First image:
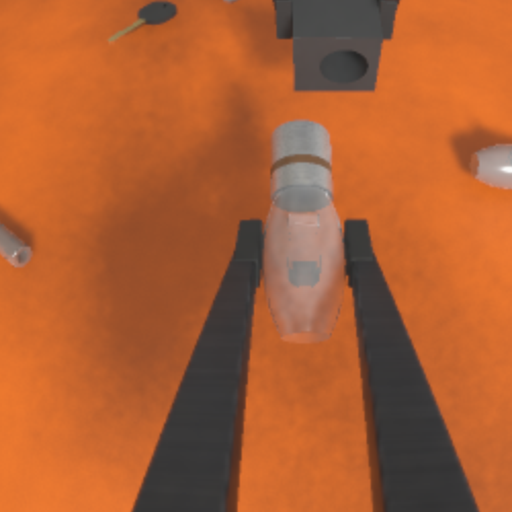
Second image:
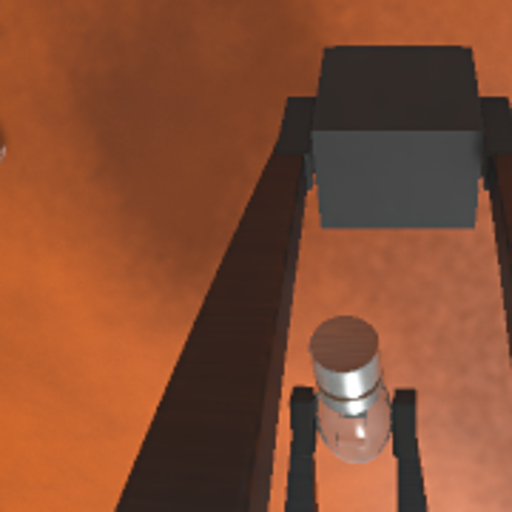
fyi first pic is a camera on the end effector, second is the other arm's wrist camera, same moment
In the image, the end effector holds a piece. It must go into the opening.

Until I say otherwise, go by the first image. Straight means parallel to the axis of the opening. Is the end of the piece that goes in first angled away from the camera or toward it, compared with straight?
toward
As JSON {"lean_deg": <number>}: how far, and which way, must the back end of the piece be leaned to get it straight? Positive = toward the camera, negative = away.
{"lean_deg": 3}
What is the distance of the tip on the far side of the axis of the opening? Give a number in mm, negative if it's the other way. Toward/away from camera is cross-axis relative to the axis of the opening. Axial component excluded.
-15.0
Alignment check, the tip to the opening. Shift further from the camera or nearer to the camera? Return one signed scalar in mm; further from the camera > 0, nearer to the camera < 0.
15.0
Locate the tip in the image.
(300, 136)
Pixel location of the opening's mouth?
(344, 67)
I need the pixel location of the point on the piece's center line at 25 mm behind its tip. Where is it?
(302, 207)
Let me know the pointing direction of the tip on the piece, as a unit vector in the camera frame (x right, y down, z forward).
[-0.03, -0.93, 0.37]
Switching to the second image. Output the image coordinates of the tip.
(344, 343)
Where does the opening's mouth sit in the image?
(411, 179)
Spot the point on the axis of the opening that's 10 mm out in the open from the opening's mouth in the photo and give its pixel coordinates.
(410, 211)
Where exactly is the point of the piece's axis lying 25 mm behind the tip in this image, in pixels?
(350, 390)
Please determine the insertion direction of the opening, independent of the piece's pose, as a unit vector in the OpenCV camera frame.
[0.00, -0.77, -0.63]
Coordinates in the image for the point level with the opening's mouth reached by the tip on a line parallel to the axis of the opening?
(333, 224)
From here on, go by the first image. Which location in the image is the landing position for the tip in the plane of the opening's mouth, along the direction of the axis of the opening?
(299, 40)
